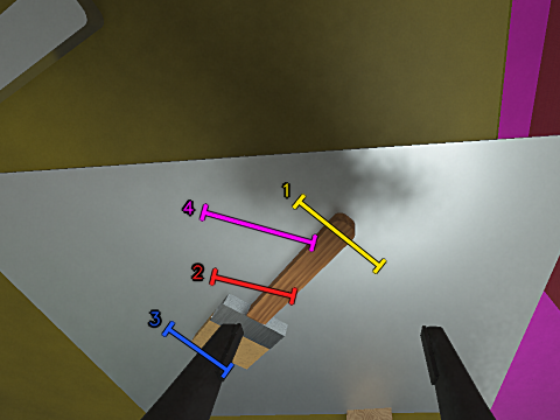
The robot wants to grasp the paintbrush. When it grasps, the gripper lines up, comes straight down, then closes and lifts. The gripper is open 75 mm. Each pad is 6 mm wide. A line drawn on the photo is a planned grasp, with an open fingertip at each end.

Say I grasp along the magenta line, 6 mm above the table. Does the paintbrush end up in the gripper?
No.
